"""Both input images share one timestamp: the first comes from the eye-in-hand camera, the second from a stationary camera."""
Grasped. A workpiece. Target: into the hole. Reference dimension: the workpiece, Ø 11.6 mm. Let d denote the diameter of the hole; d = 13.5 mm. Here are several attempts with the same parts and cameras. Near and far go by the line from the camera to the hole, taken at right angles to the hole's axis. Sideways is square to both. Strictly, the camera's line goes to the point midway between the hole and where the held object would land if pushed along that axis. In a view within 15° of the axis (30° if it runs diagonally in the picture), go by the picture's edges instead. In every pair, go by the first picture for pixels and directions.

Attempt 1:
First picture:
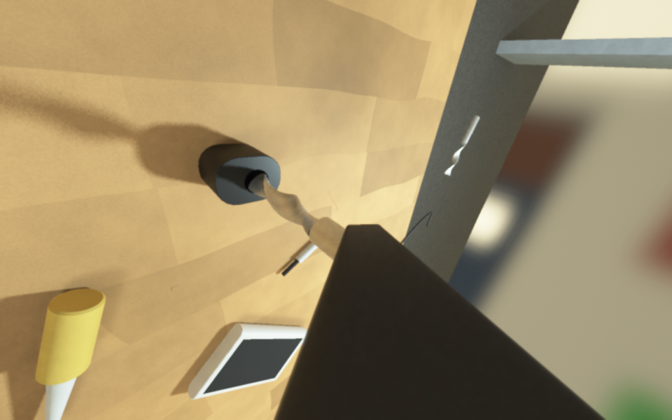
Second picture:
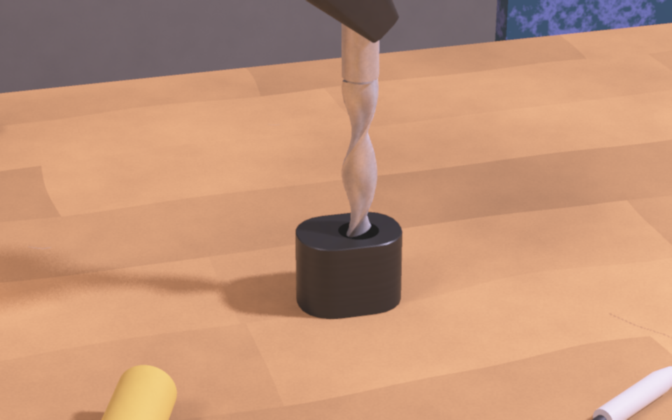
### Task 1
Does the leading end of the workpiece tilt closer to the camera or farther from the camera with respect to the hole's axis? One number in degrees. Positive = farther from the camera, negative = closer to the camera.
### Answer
0.0
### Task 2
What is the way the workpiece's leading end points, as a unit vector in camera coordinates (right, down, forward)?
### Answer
[-0.68, -0.41, 0.61]

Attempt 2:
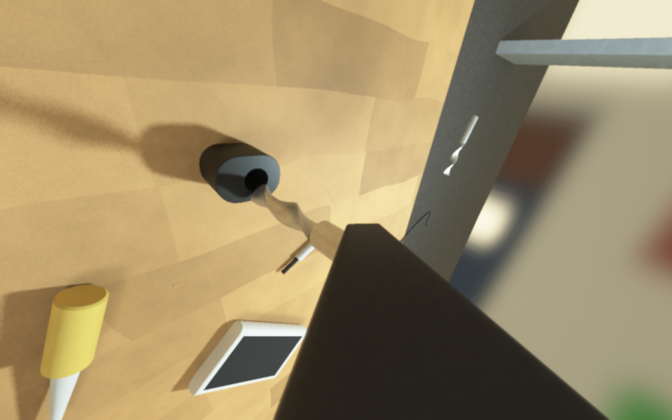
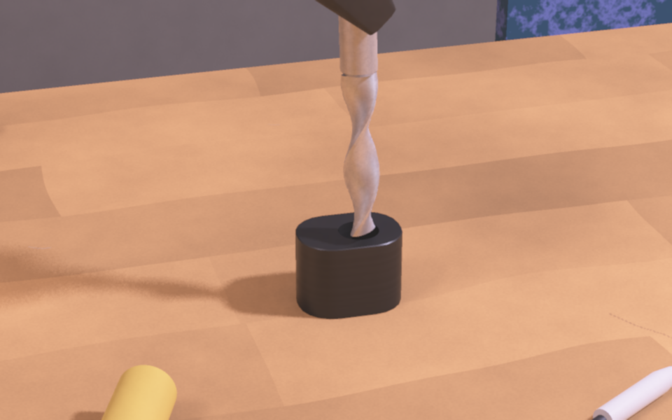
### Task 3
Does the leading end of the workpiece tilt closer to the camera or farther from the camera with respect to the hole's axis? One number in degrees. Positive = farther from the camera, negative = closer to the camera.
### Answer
3.9
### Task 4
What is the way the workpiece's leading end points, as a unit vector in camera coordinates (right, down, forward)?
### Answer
[-0.68, -0.34, 0.65]

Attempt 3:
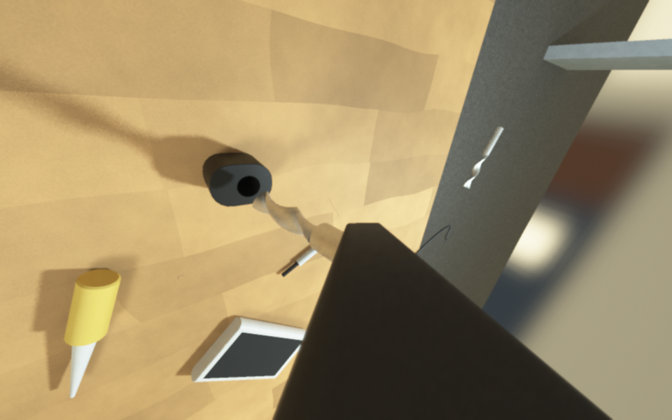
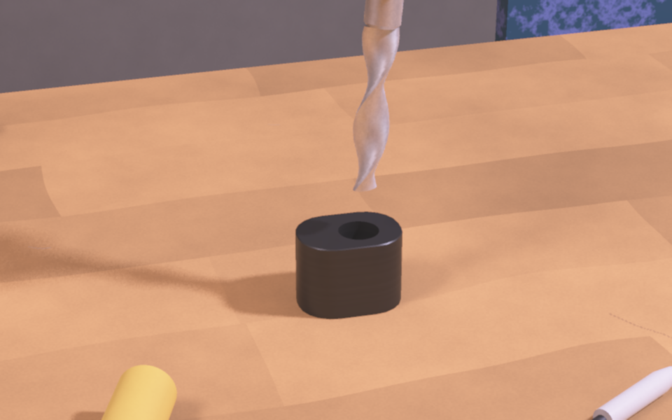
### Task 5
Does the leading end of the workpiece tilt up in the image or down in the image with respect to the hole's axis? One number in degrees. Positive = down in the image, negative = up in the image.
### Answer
5.4
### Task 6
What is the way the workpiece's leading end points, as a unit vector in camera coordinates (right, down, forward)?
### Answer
[-0.68, -0.29, 0.68]

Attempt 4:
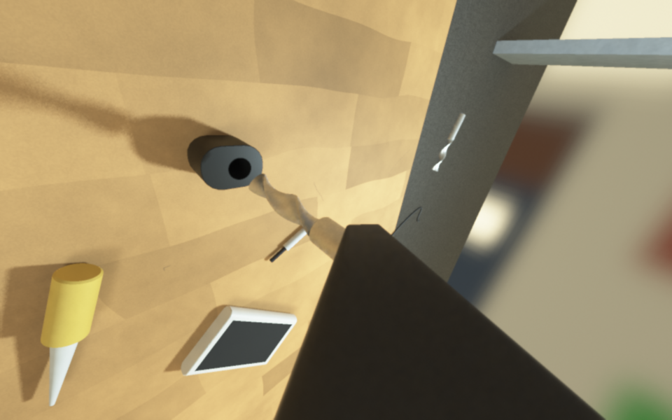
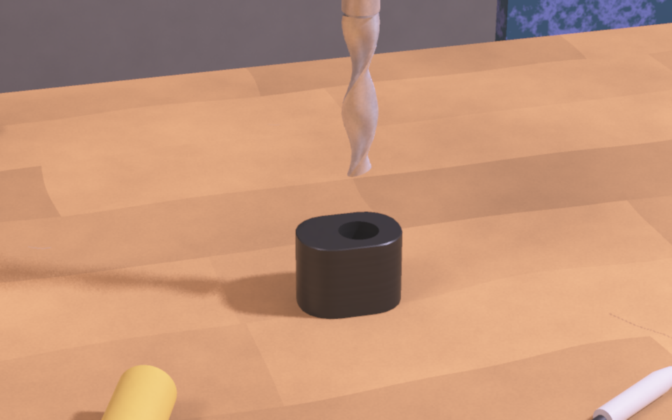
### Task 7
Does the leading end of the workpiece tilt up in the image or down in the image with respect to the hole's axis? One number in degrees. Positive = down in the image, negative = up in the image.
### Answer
0.0
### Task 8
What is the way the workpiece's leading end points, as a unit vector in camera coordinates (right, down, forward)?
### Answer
[-0.68, -0.41, 0.61]

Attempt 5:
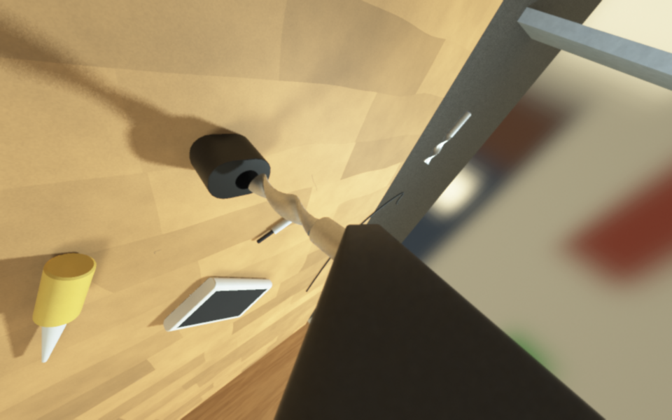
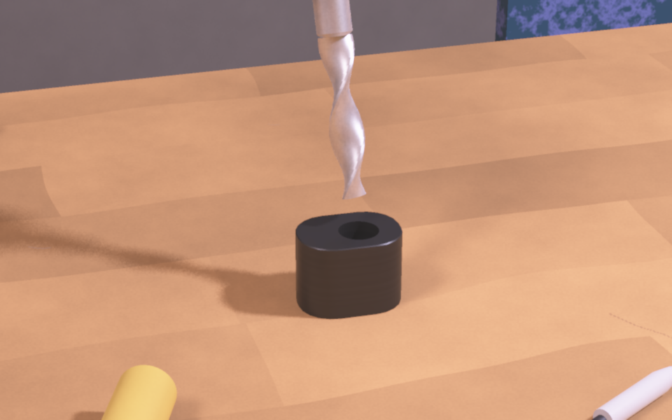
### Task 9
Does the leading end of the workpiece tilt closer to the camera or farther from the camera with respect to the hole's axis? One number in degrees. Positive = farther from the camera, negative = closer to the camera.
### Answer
16.7
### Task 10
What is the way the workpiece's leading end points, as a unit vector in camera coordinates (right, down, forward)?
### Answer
[-0.68, -0.41, 0.61]

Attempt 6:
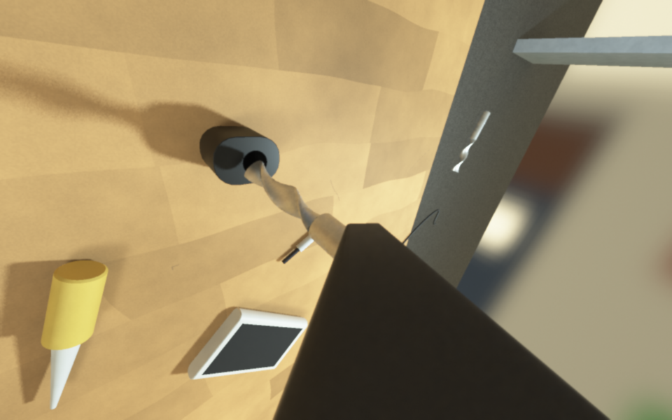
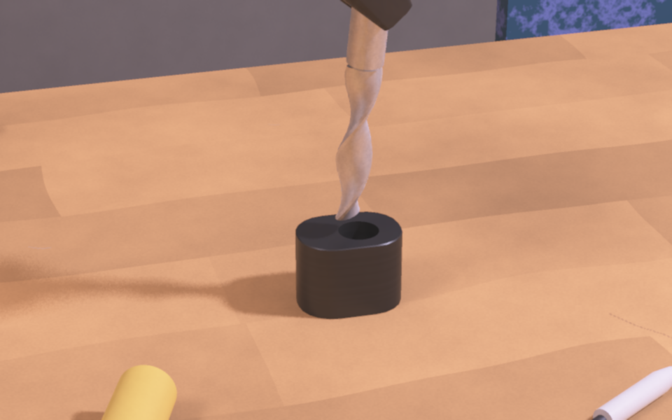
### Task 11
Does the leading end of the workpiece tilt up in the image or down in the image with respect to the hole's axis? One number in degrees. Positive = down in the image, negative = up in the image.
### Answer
-5.8
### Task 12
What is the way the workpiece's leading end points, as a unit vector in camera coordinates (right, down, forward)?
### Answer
[-0.68, -0.49, 0.54]
